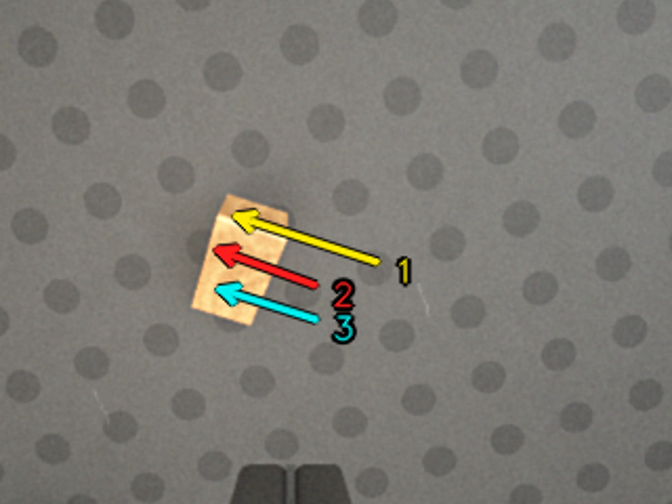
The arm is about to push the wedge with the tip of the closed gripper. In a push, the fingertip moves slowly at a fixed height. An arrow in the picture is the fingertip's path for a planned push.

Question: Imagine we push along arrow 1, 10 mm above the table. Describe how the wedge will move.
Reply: It slides, and turns counterclockwise by about 55° (seen from above).
